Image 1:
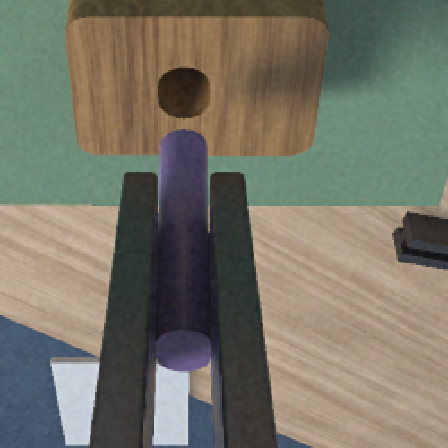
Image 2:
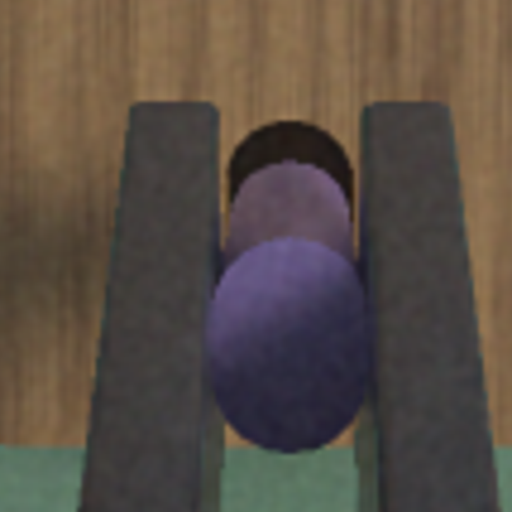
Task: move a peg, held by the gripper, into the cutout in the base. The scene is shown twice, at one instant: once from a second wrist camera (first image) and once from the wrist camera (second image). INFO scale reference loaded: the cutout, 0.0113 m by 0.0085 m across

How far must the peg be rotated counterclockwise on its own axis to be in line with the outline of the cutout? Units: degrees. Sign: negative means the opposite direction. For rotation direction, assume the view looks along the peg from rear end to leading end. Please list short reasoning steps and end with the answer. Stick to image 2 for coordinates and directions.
Across its leading end, its midline runs from [229, 245] to [349, 246]
Matched to the cutout, that would run from [229, 245] to [349, 246]
So it's rolled about 0°
Answer: 0

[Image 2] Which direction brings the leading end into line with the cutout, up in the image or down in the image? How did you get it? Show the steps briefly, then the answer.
Leading end at [289, 246], cutout at [289, 208]
Gap along the axis ≈ 13.9 mm
Pushed straight in, it lands at [289, 218]
Its miss has a component of 10.2 px down in the image
Scale that way ≈ 15.51 px/mm
Offset = 10.2 / 15.51 = 0.7 mm
Answer: up

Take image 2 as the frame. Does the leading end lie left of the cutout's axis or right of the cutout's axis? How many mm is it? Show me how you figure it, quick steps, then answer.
Leading end at [289, 246], cutout at [289, 208]
Gap along the axis ≈ 13.9 mm
Pushed straight in, it lands at [289, 218]
Its miss has a component of 0.4 px right
Scale that way ≈ 15.46 px/mm
Offset = 0.4 / 15.46 = 0.0 mm
Answer: 0.0 mm
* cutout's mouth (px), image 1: [184, 93]
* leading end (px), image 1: [183, 152]
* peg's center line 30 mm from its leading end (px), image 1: [183, 315]
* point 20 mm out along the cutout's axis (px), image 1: [184, 184]
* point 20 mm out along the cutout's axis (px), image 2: [289, 248]
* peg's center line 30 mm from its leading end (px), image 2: [289, 327]
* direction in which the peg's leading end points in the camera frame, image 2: [0.00, -0.10, 1.00]
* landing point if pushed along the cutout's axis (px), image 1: [184, 90]
